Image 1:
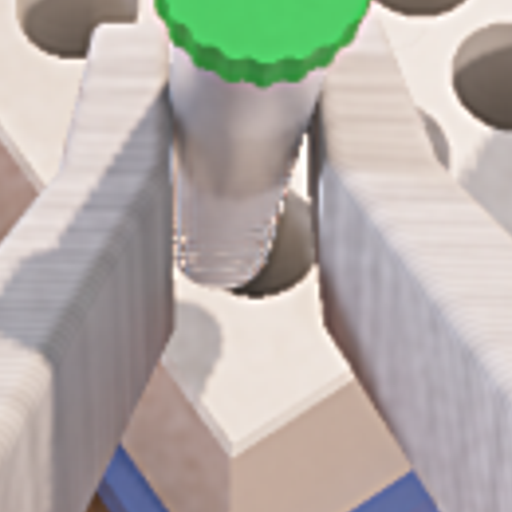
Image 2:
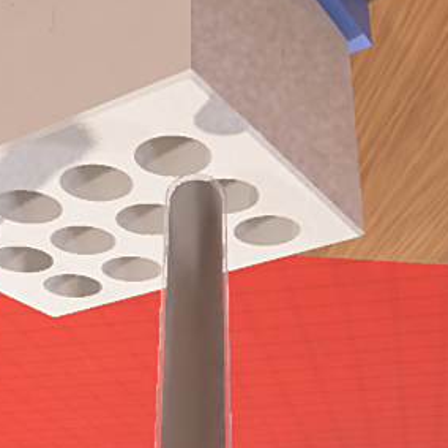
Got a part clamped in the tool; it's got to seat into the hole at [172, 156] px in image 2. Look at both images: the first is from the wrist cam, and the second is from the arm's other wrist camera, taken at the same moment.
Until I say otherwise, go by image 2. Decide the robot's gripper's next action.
Swing the part's tail end 16 deg away from the viewer, pivoting on its tip. Shift the part 3.7 mm to the left and 4.4 mm away from the viewer. Then push it straight in.
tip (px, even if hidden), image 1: (218, 240)
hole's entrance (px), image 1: (255, 238)
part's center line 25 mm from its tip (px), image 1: (226, 195)
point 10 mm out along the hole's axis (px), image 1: (257, 193)
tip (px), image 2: (195, 193)
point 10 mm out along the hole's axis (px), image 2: (172, 210)
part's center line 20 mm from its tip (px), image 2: (194, 292)
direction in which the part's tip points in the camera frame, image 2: [0.01, -0.77, 0.64]
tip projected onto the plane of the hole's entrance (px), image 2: (195, 142)
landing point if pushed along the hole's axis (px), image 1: (218, 279)
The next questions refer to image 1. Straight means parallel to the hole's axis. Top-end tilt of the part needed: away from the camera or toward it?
The top end needs tilting 16° away from the camera.
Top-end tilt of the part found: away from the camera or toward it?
The top end is tilted 16° toward the camera.
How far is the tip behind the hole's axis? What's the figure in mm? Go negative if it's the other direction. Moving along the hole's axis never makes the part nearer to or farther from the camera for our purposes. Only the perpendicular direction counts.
-4.6
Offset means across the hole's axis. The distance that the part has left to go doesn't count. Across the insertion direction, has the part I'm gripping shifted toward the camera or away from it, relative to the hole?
It has shifted toward the camera.
